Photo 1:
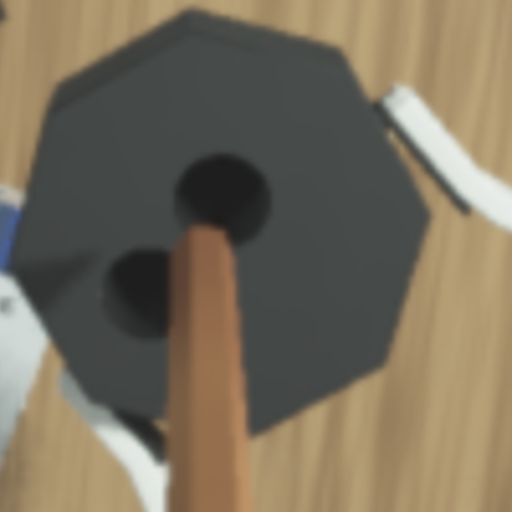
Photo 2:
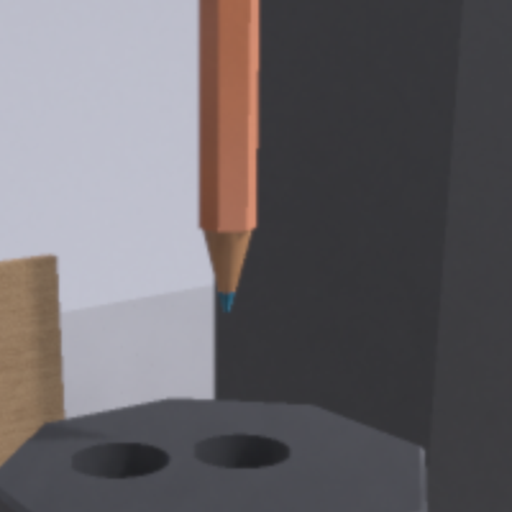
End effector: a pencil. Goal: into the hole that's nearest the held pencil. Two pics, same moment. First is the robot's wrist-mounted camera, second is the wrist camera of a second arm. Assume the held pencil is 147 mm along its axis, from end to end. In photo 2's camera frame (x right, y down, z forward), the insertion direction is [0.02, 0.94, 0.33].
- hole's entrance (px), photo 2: (241, 450)
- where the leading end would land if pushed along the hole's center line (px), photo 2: (225, 445)
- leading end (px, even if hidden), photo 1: (202, 232)
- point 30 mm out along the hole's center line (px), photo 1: (225, 253)
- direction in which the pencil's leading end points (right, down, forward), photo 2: [0.02, 0.94, 0.33]
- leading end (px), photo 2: (226, 311)
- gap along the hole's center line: 19.5 mm

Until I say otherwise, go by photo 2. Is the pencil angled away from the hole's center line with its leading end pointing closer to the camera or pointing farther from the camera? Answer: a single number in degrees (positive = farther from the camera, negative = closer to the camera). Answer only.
0

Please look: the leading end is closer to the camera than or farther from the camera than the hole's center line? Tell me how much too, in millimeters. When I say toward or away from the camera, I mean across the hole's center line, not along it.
2.0 mm farther

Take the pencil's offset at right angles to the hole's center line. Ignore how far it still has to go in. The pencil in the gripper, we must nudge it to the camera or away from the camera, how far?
To the camera, 2.0 mm.
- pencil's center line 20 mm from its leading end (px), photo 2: (227, 159)
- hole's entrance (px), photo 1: (222, 201)
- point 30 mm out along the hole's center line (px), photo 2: (243, 235)
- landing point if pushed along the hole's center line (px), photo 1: (201, 200)

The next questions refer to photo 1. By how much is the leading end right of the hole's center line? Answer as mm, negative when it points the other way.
-3.0

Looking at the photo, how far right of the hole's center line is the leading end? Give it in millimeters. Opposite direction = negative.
-3.0
